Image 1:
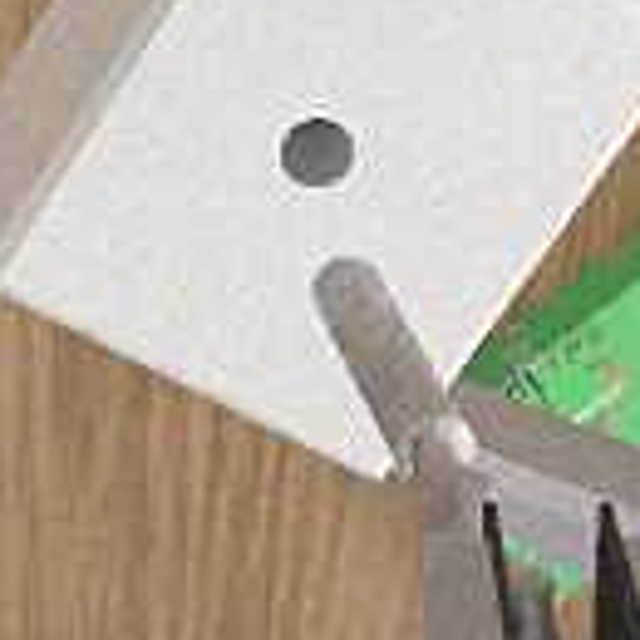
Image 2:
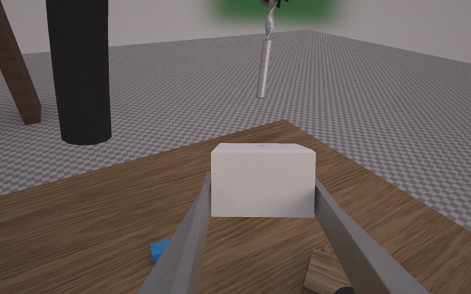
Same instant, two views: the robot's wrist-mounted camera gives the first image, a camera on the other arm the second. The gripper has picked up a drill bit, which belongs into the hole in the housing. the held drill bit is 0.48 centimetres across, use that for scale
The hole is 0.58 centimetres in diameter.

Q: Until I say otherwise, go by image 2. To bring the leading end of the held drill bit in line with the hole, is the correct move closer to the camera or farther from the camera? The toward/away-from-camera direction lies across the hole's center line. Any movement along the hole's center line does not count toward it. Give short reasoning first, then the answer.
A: Image 2: leading end at [260, 98], hole at [259, 145]
Image 1: leading end at [345, 286], hole at [317, 153]
Let g be the gap along the axis, d the offset away from image 2's camera, and s the offset to the right in image 2
s ≈ 0.0 mm
In image 2 it looks 24.0 mm out along the axis: 1.0 g + 0.08 d = 24.0
In image 1 it looks 9.2 mm out along the axis: 0.42 g - 0.72 d - 0.55 s = 9.2
Solving: g = 23.9 mm, d = 1.2 mm
Answer: Closer

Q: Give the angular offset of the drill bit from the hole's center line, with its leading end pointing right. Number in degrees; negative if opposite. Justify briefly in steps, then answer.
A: Leading end at [260, 98]
30 mm back along its center line: [268, 37]
If it were straight, that would be at [261, 36]
The difference has a component of 7.2 px right
At about 2.04 px/mm, that's 7.2 / 2.04 = 3.5 mm
Its back end leans asin(3.5 / 30) = 7° that way, so its leading end points left
Answer: -7

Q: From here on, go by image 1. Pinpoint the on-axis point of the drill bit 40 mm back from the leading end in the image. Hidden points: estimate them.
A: [485, 544]

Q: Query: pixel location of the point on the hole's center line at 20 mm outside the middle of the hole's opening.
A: [352, 270]

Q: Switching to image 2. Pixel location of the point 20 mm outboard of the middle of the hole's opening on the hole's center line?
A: [260, 105]

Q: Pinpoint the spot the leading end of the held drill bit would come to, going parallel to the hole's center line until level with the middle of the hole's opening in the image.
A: [259, 145]

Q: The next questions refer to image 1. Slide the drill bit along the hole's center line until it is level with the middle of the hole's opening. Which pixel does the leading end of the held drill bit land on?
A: [304, 144]

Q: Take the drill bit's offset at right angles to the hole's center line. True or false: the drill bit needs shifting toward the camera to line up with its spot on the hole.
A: False

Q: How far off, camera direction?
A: 1.0 mm too close to the camera.
